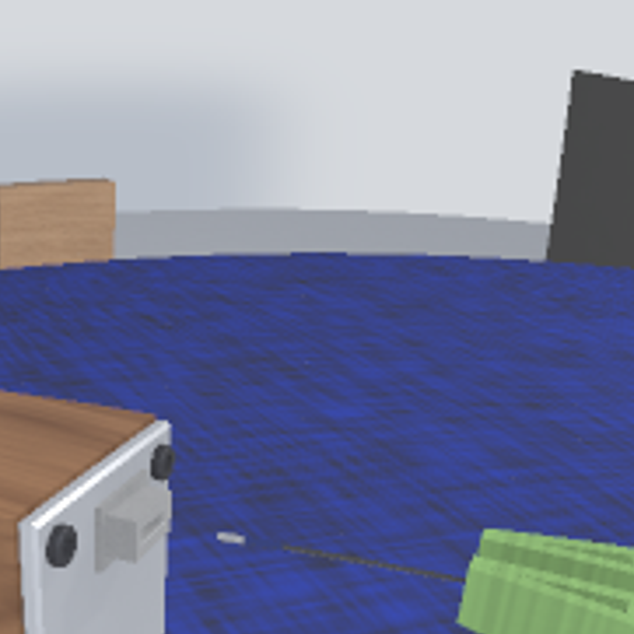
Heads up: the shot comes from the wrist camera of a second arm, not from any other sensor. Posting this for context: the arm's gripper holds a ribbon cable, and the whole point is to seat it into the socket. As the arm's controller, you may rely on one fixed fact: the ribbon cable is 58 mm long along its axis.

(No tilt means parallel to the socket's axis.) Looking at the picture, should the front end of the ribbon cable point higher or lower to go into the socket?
higher
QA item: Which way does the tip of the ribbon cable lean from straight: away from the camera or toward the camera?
The tip leans 7° toward the camera.
